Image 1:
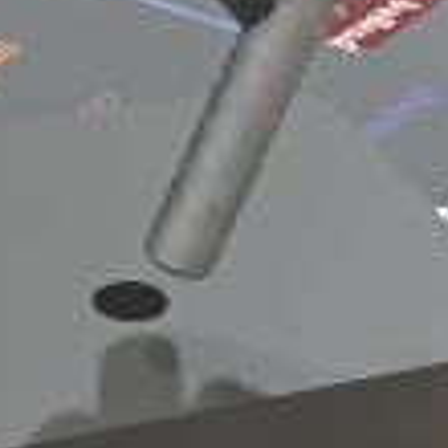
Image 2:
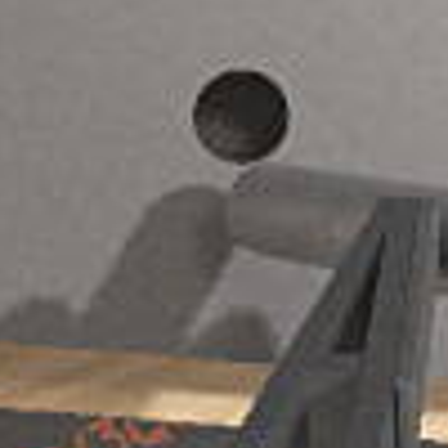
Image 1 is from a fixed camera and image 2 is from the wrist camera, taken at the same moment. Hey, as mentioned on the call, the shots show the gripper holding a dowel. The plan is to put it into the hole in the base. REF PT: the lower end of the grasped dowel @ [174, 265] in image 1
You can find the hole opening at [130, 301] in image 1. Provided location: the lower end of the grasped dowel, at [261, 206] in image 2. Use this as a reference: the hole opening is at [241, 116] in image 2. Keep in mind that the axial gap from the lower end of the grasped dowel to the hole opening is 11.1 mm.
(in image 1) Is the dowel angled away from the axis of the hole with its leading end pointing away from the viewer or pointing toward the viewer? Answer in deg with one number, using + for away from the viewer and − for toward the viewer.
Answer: -12.6

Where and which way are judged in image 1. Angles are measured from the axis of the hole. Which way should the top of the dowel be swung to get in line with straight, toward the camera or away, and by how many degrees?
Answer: Toward the camera, 12.6°

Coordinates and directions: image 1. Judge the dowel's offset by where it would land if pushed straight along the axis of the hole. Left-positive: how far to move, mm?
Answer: 6 mm

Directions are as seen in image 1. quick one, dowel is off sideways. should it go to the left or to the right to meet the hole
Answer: to the left

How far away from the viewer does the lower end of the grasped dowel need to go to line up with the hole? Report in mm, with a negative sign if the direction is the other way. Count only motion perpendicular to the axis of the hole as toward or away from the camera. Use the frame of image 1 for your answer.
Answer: 8

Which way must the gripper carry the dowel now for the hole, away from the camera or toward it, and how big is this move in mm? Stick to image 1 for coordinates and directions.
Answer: Away from the camera, 8 mm.

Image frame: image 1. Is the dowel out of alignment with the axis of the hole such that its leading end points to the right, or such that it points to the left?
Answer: left

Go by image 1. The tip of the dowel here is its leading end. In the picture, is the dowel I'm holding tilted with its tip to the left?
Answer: Yes
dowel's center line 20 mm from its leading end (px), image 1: [231, 140]
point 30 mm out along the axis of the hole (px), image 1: [139, 120]
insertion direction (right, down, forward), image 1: [-0.02, 0.84, 0.55]
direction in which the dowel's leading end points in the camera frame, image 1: [-0.38, 0.86, 0.34]
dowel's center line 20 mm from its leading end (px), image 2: [358, 224]
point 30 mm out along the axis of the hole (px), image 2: [271, 132]
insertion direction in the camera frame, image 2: [-0.28, -0.04, 0.96]
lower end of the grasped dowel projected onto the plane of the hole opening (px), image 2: [251, 197]
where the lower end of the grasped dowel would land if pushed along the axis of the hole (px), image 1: [170, 331]

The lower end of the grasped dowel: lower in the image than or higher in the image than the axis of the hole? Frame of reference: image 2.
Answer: lower

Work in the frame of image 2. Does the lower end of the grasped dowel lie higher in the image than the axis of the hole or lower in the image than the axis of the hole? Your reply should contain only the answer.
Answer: lower
